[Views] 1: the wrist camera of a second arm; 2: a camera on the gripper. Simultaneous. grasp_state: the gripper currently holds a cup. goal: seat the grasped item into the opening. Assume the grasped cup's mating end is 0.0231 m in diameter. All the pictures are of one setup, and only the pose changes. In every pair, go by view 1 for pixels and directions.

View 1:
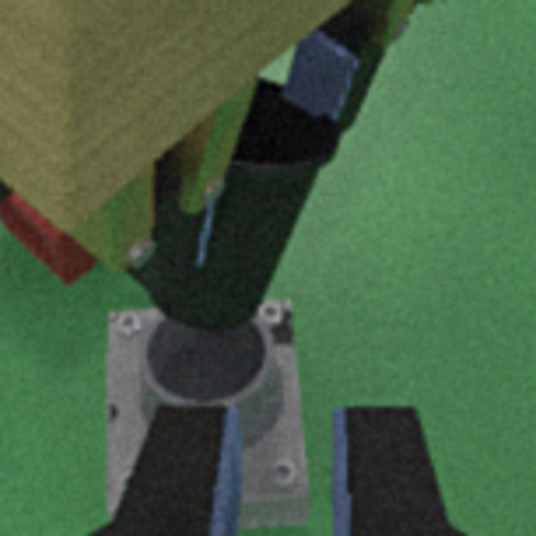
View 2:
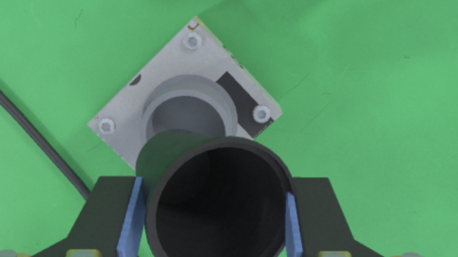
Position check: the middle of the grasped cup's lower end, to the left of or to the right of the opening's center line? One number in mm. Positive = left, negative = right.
-1

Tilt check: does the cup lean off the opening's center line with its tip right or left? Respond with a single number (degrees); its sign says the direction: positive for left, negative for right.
+15.0

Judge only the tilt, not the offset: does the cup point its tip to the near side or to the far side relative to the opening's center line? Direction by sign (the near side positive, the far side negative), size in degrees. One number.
+15.9
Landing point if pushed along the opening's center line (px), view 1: [212, 362]
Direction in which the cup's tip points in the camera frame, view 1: [-0.22, 0.72, 0.66]

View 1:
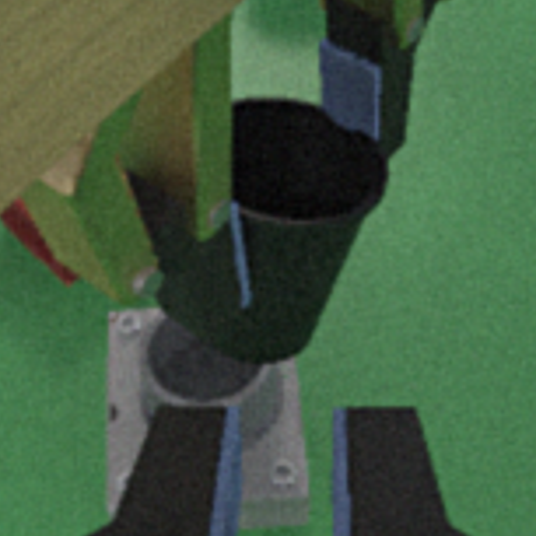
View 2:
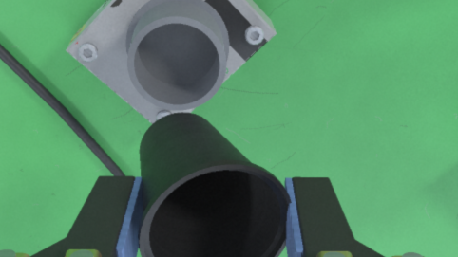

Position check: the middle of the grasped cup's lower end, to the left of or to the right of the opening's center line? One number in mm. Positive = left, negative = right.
-11

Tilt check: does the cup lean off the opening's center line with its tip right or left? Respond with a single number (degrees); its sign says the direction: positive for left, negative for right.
+9.5

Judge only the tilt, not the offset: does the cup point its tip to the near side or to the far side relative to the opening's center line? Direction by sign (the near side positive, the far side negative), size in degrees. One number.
+9.2
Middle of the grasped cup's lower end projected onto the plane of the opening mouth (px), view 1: [260, 387]
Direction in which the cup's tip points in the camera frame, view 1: [-0.15, 0.64, 0.76]

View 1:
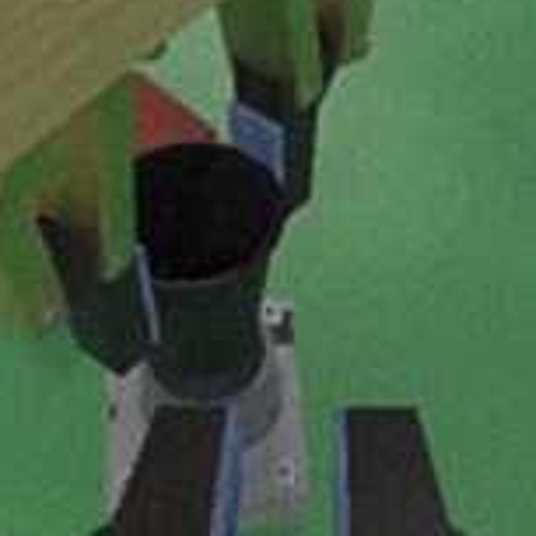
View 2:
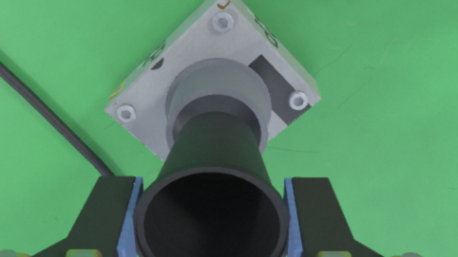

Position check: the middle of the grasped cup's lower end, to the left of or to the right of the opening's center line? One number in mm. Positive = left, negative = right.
0

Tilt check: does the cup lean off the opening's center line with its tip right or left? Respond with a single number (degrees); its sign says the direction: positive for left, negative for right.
0.0

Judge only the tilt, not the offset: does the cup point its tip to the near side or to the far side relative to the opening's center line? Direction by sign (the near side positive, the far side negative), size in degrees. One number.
0.0
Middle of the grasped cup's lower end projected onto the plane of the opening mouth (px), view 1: [206, 350]
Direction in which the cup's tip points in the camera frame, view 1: [-0.01, 0.50, 0.87]
